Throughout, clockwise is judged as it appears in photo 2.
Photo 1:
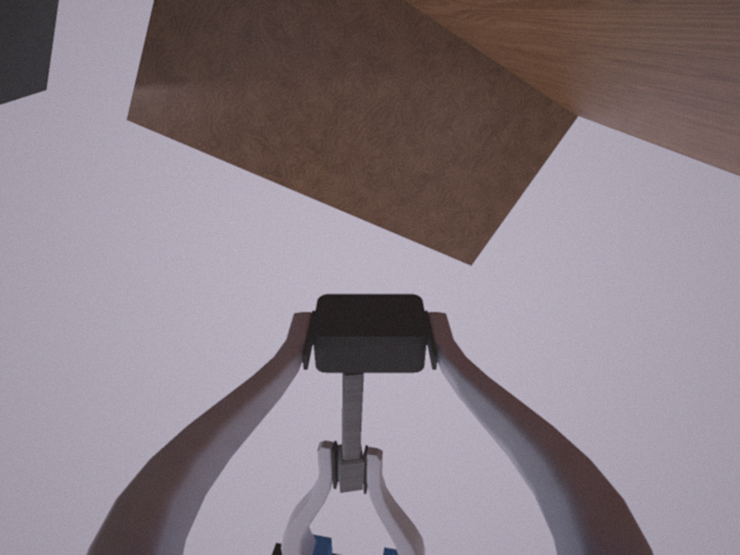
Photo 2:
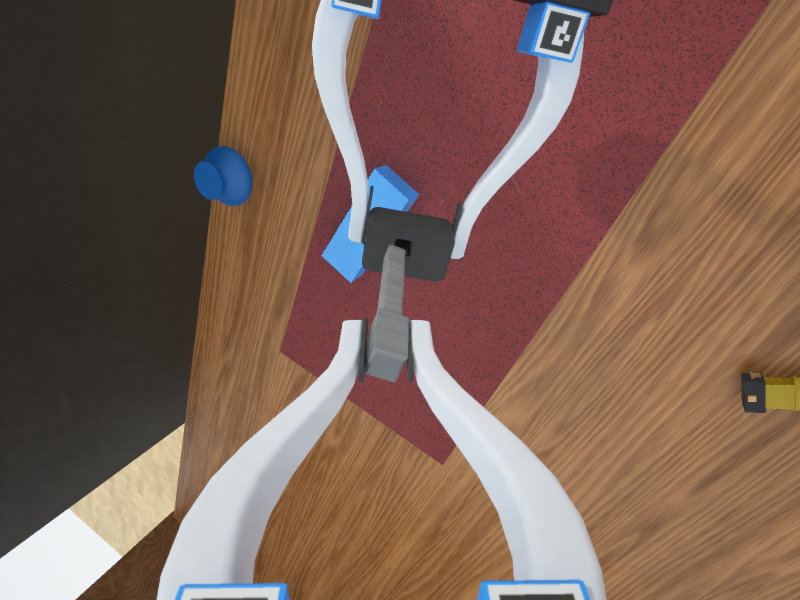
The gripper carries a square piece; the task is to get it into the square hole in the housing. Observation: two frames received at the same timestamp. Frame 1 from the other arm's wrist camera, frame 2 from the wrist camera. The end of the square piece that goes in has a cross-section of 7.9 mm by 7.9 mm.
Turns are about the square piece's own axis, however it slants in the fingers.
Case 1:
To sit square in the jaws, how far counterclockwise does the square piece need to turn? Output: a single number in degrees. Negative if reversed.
20
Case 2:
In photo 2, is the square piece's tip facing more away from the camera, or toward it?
away
